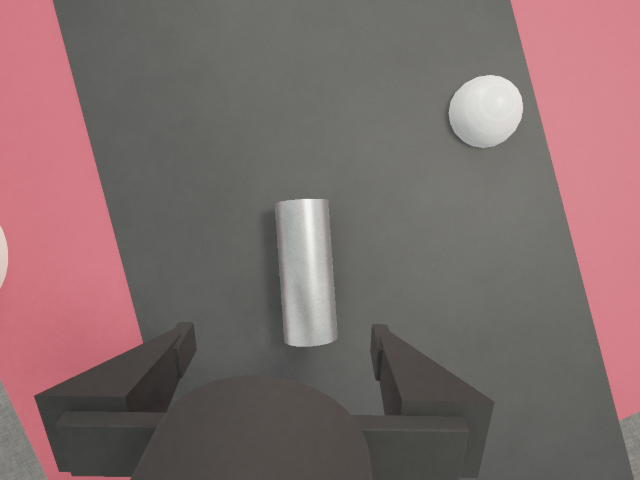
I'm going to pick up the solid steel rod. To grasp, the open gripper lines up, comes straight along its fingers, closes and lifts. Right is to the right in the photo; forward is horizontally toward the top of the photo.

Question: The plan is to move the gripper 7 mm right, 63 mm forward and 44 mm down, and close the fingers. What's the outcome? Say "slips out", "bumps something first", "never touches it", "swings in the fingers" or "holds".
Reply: slips out
